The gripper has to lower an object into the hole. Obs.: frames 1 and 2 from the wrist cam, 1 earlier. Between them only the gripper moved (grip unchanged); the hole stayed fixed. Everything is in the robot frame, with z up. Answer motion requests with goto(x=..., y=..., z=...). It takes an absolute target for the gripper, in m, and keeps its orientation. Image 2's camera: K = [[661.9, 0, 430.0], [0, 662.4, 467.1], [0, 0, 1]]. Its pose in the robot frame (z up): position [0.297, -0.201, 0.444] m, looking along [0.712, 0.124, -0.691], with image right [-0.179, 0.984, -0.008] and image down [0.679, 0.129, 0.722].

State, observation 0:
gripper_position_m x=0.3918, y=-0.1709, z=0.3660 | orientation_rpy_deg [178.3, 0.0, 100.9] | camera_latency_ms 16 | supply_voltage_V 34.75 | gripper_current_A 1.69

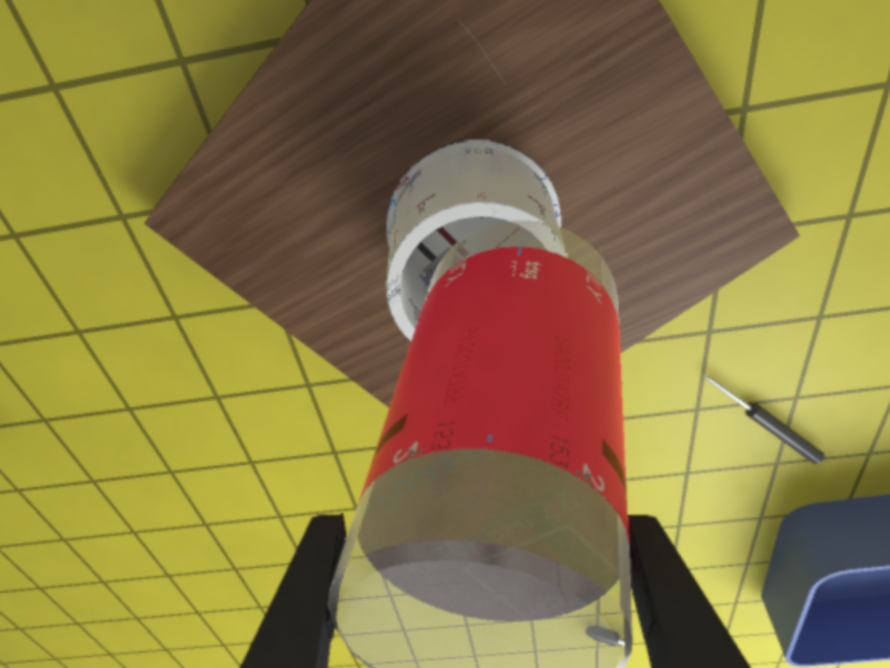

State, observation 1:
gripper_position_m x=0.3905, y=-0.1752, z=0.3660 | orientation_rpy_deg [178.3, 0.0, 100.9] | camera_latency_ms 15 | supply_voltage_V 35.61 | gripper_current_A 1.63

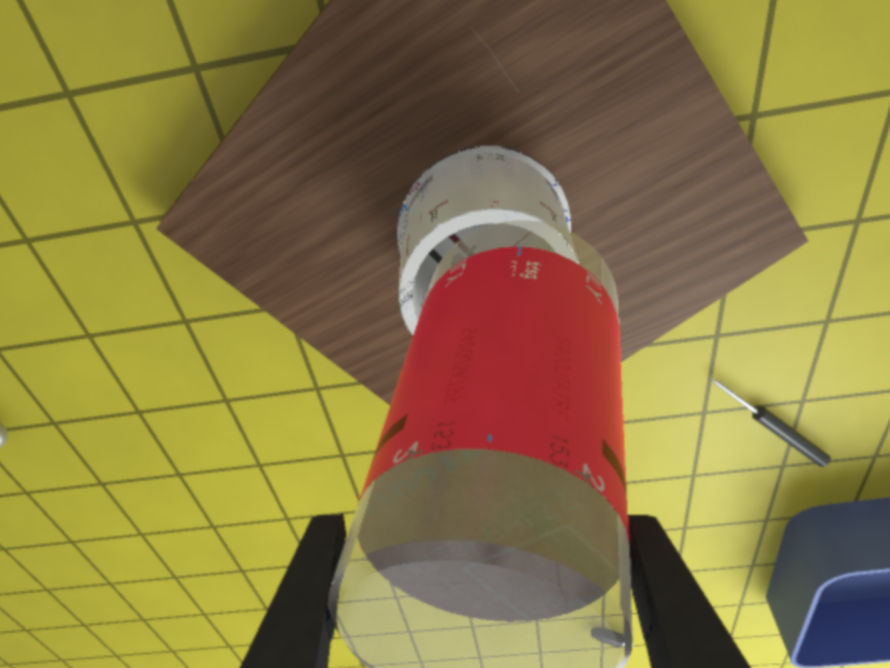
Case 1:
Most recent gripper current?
1.63 A
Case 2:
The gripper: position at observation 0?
x=0.3918, y=-0.1709, z=0.3660
